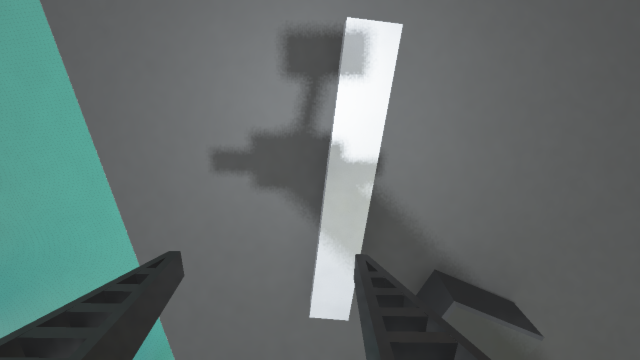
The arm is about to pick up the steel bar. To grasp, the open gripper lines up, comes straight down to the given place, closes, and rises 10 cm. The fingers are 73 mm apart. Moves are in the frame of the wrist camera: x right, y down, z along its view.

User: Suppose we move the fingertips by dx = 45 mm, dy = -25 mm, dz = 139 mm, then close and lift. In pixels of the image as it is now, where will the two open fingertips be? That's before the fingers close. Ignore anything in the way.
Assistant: [305, 191] and [385, 192]

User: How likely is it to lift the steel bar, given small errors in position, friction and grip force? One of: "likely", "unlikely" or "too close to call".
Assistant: too close to call

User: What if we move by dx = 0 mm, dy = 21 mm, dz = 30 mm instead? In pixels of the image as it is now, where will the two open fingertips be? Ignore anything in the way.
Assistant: [210, 287] and [347, 289]

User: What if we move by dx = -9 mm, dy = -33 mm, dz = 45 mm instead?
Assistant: [204, 184] and [330, 186]

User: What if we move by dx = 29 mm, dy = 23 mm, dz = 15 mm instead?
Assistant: [259, 302] and [411, 304]

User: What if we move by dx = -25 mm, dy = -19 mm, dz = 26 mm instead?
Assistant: [157, 212] and [299, 215]

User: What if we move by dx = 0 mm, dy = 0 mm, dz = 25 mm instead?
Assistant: [206, 249] and [348, 251]

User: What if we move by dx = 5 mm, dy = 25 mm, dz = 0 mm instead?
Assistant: [194, 323] and [366, 325]

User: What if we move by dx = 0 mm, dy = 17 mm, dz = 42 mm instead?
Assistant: [218, 270] and [345, 272]
